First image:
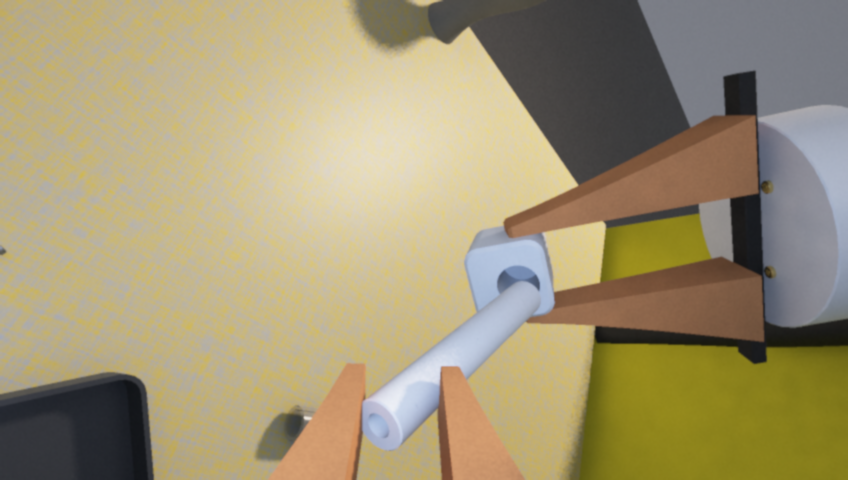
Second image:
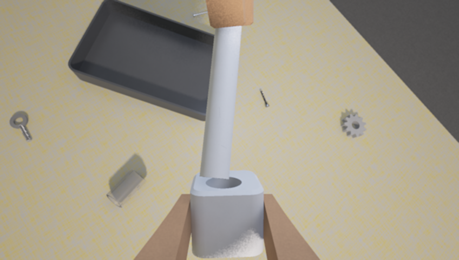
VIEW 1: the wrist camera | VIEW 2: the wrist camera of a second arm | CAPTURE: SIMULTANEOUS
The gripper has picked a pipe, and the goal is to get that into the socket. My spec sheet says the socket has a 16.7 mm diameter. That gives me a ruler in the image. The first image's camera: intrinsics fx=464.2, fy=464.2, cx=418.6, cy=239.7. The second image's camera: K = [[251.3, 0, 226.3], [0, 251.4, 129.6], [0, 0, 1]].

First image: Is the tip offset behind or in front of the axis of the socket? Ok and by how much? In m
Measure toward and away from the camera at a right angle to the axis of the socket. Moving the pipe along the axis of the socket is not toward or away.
0.0036 m behind
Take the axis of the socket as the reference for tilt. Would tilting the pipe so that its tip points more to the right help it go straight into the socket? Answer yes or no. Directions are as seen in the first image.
no
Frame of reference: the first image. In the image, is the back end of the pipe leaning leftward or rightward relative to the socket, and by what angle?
Leftward, 20°
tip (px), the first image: (524, 297)
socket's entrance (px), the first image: (518, 285)
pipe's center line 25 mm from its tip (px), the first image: (496, 321)
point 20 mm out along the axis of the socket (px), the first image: (515, 307)
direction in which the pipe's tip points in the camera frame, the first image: [0.56, -0.24, 0.79]
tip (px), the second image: (214, 177)
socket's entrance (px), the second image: (223, 182)
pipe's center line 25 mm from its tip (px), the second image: (219, 124)
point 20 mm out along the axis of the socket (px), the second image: (223, 139)
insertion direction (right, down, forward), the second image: [0.01, 0.99, 0.13]
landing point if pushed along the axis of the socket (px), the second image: (214, 183)
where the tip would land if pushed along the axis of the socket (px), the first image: (524, 294)
